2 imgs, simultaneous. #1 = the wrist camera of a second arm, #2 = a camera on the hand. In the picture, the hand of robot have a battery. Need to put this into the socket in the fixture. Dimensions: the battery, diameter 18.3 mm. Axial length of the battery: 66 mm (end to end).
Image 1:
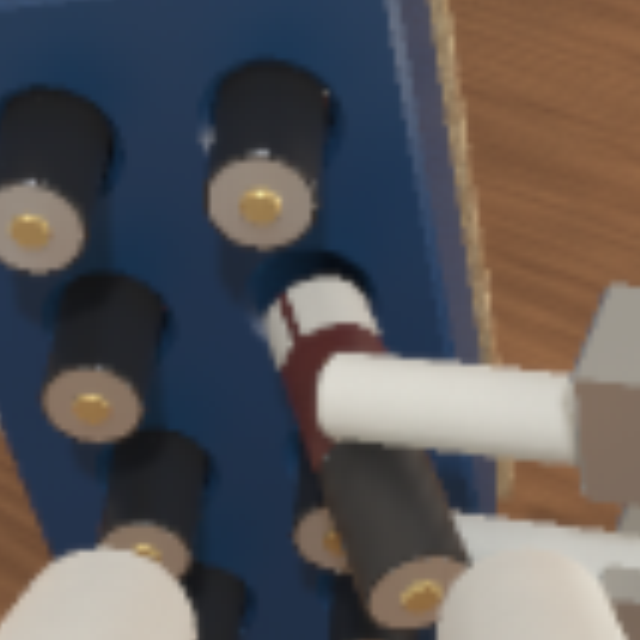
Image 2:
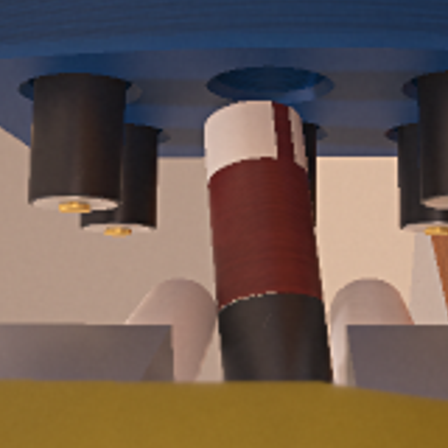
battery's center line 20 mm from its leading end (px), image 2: (261, 221)
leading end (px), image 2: (252, 125)
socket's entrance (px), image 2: (270, 86)
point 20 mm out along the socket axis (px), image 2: (269, 188)
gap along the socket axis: 8.2 mm
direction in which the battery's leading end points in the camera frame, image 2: [-0.11, -0.94, 0.32]
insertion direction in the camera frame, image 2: [0.00, -1.00, 0.03]
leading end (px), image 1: (315, 317)
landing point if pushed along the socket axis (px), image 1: (318, 288)
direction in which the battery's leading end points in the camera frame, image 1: [-0.27, -0.75, 0.60]

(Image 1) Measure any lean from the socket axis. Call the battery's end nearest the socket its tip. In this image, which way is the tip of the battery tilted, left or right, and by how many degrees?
Left, 17.7 degrees

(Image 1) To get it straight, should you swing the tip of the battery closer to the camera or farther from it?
farther

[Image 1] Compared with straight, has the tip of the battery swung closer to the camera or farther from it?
closer
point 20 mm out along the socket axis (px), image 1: (304, 376)
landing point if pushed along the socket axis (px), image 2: (253, 83)
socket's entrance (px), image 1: (311, 303)
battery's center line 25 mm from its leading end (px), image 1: (353, 415)

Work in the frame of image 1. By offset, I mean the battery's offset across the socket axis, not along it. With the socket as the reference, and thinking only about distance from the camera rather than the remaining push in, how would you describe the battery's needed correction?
Further from the camera

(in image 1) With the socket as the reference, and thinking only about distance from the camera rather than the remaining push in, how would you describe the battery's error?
Closer to the camera than the target
